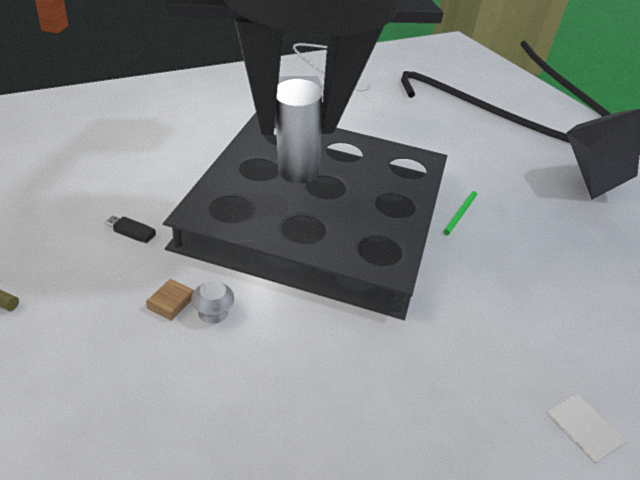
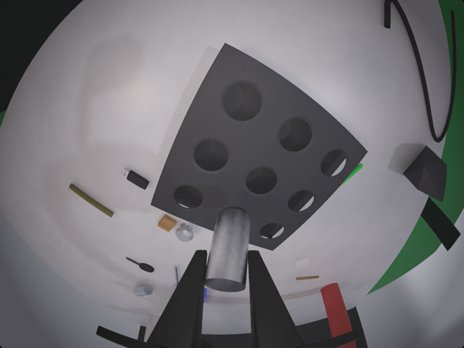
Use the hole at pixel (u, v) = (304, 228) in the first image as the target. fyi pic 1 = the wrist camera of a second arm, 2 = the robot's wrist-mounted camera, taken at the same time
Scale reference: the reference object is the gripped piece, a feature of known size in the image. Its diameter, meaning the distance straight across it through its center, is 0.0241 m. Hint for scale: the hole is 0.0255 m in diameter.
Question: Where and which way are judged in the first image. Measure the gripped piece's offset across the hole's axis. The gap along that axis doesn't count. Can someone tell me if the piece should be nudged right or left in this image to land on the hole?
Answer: It should be nudged right.
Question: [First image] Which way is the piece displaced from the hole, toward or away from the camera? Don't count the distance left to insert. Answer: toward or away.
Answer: away
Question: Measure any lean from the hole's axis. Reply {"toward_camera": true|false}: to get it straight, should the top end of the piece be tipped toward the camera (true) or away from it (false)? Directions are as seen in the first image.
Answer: {"toward_camera": false}
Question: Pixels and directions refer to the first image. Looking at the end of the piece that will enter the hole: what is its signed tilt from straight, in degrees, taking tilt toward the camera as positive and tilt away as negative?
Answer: -6°
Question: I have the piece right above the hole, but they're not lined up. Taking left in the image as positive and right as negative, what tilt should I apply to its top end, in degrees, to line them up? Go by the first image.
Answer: -5°
